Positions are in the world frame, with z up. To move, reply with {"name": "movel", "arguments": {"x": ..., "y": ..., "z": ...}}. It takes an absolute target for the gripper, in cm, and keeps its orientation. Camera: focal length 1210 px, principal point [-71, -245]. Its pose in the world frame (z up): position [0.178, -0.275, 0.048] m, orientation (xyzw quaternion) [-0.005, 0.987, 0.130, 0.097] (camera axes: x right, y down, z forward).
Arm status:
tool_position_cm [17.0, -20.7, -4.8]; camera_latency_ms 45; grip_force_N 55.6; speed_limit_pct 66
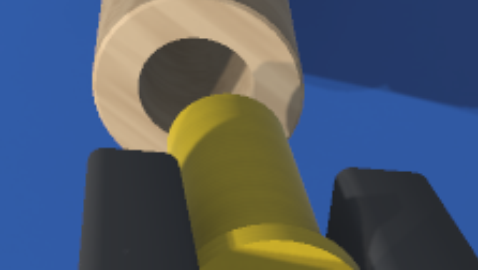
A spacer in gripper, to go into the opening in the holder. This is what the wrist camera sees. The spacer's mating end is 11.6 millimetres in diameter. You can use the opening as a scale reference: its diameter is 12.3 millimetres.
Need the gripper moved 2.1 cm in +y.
{"name": "movel", "arguments": {"x": 17.0, "y": -18.6, "z": -4.8}}
